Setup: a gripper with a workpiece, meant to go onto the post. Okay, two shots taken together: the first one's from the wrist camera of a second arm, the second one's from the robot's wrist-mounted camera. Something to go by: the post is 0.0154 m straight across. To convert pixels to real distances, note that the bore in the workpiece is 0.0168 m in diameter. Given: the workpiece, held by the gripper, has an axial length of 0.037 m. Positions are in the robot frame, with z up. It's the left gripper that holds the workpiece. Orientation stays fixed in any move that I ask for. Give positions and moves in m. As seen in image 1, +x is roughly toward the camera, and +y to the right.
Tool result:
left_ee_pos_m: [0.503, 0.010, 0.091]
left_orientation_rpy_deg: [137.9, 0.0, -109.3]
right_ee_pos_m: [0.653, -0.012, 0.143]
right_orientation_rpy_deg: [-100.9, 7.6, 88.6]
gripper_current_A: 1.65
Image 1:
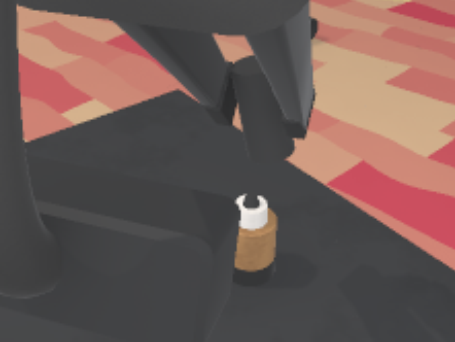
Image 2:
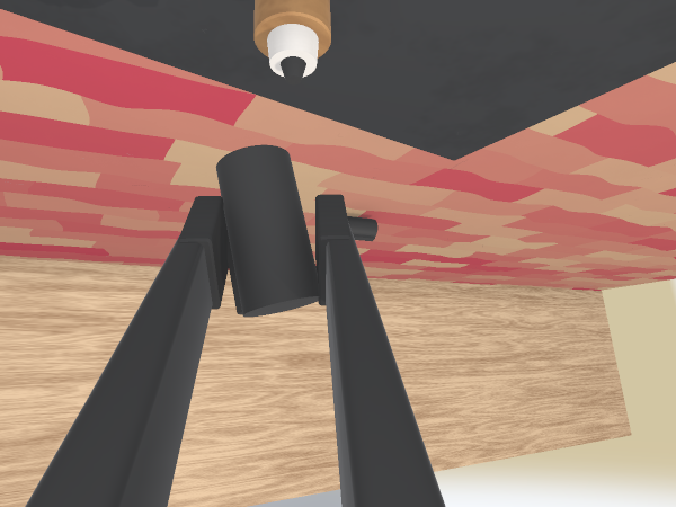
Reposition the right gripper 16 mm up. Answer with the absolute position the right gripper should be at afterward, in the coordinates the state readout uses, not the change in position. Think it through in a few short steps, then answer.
Now at [0.653, -0.012, 0.143]
Move by [0.000, 0.000, 0.016]
x: 0.653 + 0.000 = 0.653
y: -0.012 + 0.000 = -0.012
z: 0.143 + 0.016 = 0.159
Final answer: [0.653, -0.012, 0.159]

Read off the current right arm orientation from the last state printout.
[-100.9, 7.6, 88.6]
